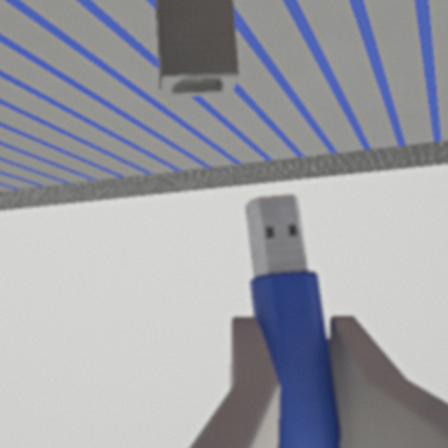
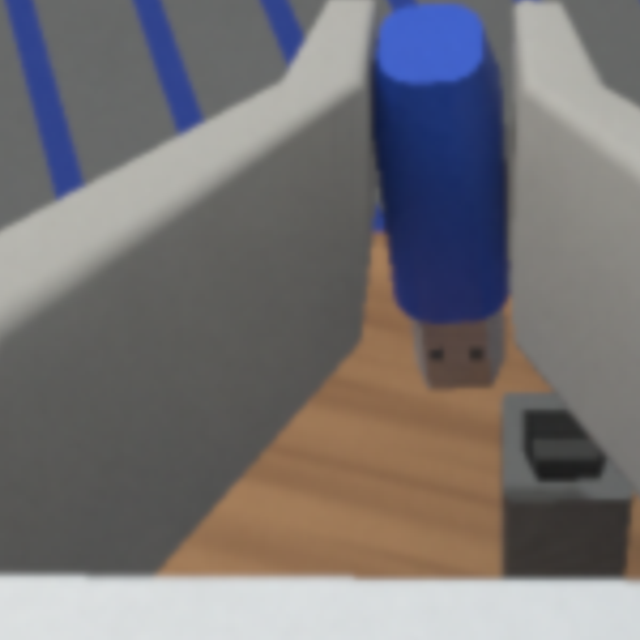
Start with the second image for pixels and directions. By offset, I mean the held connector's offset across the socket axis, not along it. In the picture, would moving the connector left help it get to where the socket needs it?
No
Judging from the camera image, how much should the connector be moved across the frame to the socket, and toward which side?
10 mm toward the right
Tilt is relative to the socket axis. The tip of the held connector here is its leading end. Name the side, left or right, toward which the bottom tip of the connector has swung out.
right
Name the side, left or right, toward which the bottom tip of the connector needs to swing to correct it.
left
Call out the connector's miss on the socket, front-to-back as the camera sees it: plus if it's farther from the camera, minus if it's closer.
-3 mm
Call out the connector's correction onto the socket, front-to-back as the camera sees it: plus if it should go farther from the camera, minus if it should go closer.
+3 mm
